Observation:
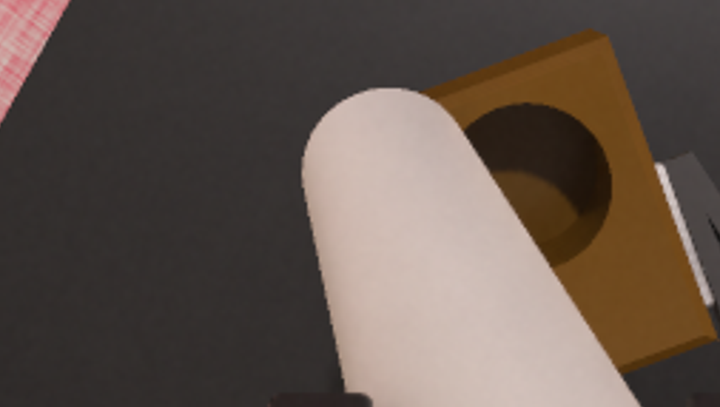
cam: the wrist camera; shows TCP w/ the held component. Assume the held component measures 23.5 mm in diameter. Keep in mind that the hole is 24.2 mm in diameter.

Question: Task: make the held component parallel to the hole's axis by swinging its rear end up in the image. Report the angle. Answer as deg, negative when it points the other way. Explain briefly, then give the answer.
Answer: Tip at [386, 170]
50 mm back along its center line: [438, 296]
If it were straight, that would be at [372, 233]
The difference has a component of 65.4 px down in the image
At about 9.24 px/mm, that's 65.4 / 9.24 = 7.1 mm
Its rear end leans asin(7.1 / 50) = 8° that way, so its tip points up in the image
Final answer: 8

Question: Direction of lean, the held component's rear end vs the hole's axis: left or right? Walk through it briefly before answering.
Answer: Tip at [386, 170]
50 mm back along its center line: [438, 296]
If it were straight, that would be at [372, 233]
The difference has a component of 66.3 px right
At about 9.38 px/mm, that's 66.3 / 9.38 = 7.1 mm
Its rear end leans asin(7.1 / 50) = 8° that way, so its tip points left
Final answer: Right

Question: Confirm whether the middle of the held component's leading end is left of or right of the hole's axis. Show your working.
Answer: Tip at [386, 170], hole at [526, 188]
Gap along the axis ≈ 3.6 mm
Pushed straight in, it lands at [387, 167]
Its miss has a component of 139.1 px left
Scale that way ≈ 7.08 px/mm
Offset = 139.1 / 7.08 = 19.6 mm
Final answer: Left

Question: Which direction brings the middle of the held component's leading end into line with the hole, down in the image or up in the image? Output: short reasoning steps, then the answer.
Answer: Tip at [386, 170], hole at [526, 188]
Gap along the axis ≈ 3.6 mm
Pushed straight in, it lands at [387, 167]
Its miss has a component of 20.9 px up in the image
Scale that way ≈ 7.02 px/mm
Offset = 20.9 / 7.02 = 3.0 mm
Final answer: Down

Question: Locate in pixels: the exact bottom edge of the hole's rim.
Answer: [526, 272]

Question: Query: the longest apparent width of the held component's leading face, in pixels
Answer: 169 px

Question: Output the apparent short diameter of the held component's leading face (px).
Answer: 160 px

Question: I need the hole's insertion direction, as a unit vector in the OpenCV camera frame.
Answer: [0.00, -0.10, 0.99]

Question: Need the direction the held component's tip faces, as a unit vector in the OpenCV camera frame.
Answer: [-0.14, -0.24, 0.96]

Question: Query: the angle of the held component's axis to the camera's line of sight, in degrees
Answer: 17 degrees

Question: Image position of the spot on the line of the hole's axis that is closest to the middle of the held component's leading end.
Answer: [528, 191]
